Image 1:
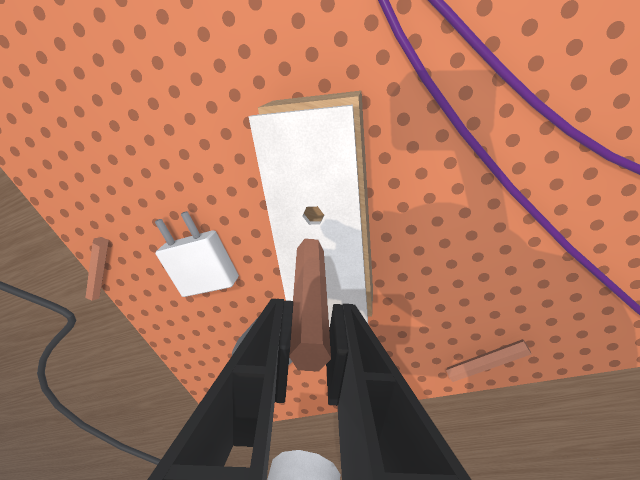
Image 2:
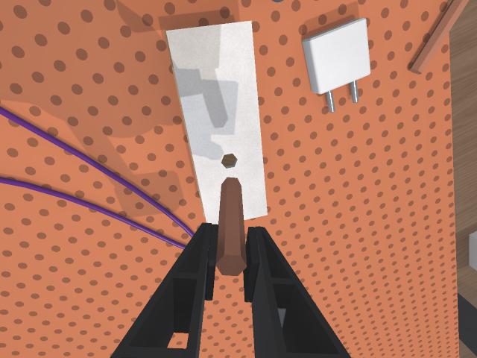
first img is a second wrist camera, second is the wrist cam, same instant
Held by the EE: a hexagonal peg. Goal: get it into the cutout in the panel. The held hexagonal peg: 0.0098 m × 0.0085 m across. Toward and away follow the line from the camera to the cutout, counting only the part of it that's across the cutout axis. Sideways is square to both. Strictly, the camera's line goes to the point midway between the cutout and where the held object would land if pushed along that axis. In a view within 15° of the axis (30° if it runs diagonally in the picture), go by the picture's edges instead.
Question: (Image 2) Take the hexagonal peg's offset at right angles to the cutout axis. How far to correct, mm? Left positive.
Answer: -4 mm
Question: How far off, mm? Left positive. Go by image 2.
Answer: 4 mm
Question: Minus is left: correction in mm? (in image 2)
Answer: 4 mm
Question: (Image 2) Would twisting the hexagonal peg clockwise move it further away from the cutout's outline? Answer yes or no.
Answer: Yes
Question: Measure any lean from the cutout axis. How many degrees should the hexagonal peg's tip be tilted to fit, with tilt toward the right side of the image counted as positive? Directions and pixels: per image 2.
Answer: -10.3°
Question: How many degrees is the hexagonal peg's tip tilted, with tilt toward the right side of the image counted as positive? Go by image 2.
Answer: 10.3°
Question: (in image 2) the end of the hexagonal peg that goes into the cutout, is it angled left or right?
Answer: right
